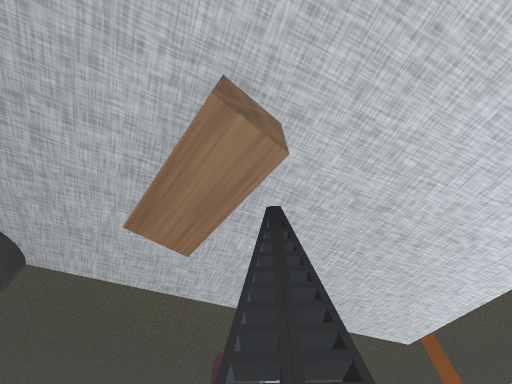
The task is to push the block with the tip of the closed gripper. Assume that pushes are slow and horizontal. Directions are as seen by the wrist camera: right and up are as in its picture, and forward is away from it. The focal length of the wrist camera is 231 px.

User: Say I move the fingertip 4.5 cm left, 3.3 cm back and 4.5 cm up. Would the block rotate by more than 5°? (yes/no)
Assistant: yes

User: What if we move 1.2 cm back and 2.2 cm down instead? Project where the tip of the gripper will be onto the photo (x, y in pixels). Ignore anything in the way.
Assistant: [274, 249]
